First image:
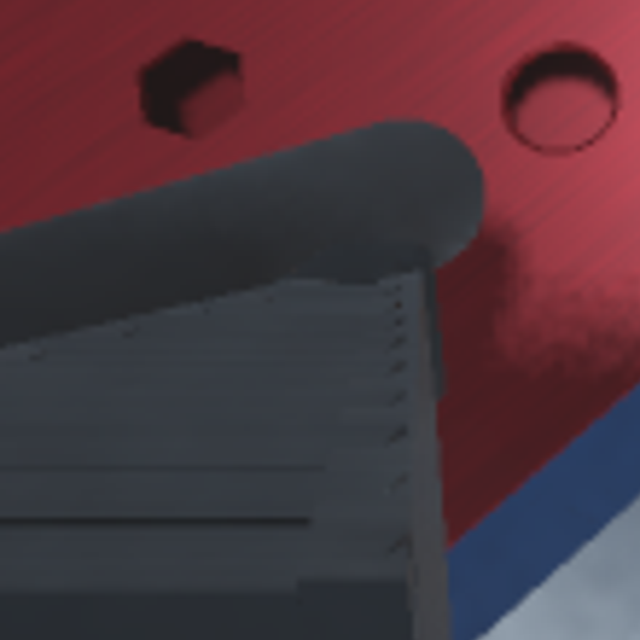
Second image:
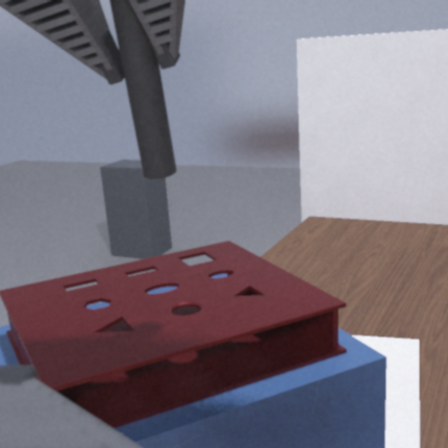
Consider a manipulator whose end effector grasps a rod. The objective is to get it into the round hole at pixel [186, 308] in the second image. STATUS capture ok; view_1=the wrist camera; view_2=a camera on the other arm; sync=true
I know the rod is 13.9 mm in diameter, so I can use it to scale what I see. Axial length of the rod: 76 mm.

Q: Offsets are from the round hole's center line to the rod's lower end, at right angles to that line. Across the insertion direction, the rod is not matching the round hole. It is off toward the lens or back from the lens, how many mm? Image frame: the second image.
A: Toward the lens, 14.0 mm.
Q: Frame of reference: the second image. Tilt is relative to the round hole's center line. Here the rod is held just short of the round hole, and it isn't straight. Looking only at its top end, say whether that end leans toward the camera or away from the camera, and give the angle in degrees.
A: Toward the camera, 9°
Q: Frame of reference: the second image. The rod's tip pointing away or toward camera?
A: away
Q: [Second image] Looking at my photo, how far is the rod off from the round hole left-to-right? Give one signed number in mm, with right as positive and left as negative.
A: -5.6 mm
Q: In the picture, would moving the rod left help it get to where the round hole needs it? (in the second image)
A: No
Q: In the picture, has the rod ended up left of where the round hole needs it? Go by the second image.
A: Yes
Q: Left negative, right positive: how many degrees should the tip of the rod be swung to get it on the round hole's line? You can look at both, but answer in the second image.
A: -4°
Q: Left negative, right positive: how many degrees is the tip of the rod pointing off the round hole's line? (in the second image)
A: 4°
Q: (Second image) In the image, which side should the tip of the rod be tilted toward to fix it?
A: Left
